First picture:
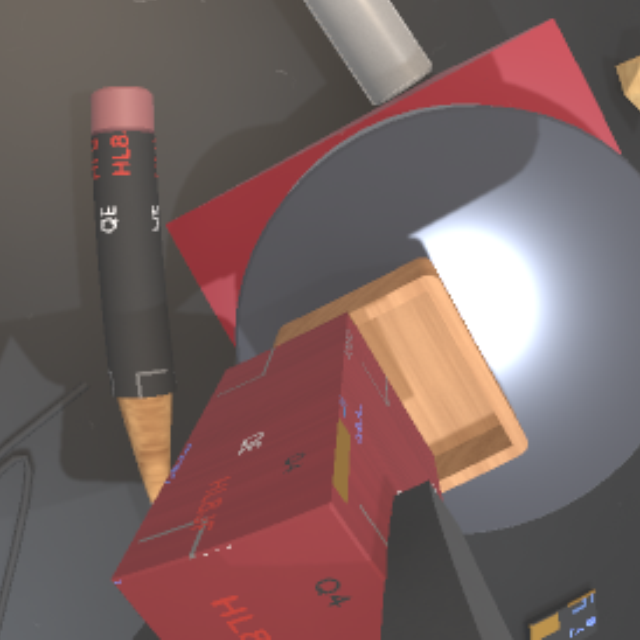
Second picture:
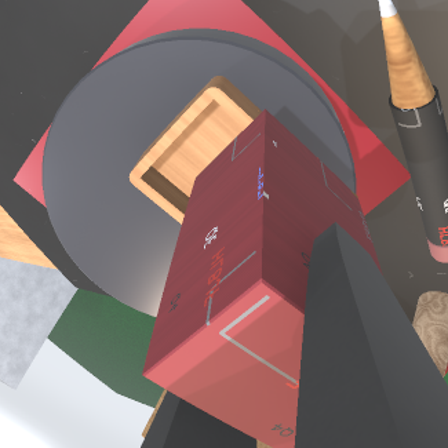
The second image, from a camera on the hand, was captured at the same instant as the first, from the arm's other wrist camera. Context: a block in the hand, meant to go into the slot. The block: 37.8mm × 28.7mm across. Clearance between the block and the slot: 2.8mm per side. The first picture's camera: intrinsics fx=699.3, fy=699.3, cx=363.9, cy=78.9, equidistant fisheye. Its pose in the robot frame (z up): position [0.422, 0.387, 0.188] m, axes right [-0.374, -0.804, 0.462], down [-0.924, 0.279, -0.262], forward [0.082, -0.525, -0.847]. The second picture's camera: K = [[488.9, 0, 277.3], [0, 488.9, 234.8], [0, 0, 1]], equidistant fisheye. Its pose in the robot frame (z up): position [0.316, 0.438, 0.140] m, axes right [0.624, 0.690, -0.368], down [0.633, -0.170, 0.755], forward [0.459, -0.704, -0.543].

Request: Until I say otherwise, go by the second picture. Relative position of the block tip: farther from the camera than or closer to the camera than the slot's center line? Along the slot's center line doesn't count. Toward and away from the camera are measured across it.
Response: Closer

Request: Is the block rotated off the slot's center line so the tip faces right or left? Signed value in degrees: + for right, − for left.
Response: -1

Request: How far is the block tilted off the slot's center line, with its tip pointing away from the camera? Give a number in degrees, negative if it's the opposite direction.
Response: -2

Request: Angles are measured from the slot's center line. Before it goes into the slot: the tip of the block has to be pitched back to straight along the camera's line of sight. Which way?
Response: Away from the lens

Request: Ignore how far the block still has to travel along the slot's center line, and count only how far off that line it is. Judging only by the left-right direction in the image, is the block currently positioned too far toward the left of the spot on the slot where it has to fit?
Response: No

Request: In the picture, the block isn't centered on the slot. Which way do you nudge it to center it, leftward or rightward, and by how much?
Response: Leftward, 14.4 mm
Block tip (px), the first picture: [331, 414]
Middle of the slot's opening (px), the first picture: [402, 407]
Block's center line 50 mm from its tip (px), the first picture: [315, 550]
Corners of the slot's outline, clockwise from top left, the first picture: [284, 360], [427, 290], [513, 445], [378, 507]
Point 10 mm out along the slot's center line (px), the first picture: [404, 427]
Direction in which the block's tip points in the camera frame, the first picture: [0.00, 0.05, 1.00]
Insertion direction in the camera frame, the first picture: [0.00, 0.02, 1.00]
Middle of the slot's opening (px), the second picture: [228, 186]
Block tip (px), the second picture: [277, 186]
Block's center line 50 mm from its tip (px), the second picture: [281, 299]
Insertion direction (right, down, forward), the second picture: [-0.01, -0.51, 0.86]
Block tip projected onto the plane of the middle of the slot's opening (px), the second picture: [277, 176]
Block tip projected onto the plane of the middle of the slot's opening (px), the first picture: [332, 402]
